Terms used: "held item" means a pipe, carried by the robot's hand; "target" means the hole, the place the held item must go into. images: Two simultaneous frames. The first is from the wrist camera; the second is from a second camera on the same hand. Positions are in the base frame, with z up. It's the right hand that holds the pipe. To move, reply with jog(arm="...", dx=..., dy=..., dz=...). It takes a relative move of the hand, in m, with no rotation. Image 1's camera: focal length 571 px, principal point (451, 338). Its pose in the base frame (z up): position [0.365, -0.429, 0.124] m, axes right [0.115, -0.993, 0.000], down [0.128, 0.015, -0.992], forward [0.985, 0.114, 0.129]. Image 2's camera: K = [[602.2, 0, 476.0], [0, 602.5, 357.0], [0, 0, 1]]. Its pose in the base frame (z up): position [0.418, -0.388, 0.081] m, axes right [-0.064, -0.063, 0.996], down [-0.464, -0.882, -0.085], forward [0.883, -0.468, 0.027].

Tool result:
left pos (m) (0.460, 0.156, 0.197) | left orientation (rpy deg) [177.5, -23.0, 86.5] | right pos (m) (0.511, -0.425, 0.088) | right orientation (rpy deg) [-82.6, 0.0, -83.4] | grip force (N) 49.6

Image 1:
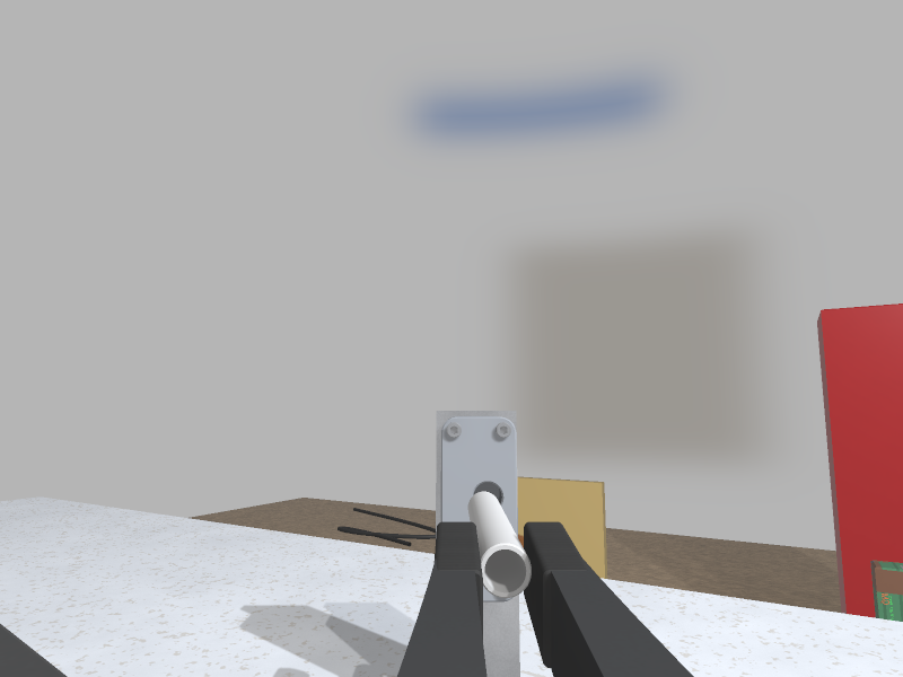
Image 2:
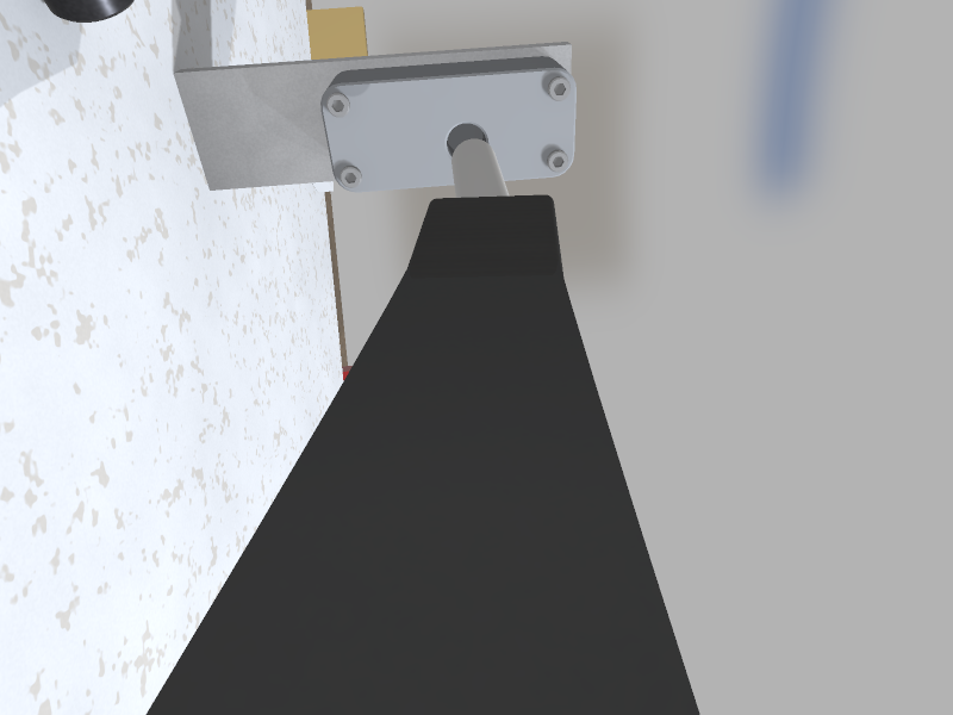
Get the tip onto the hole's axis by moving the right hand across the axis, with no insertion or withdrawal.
jog(arm="right", dx=0.000, dy=-0.003, dz=0.000)
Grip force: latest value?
49.6 N
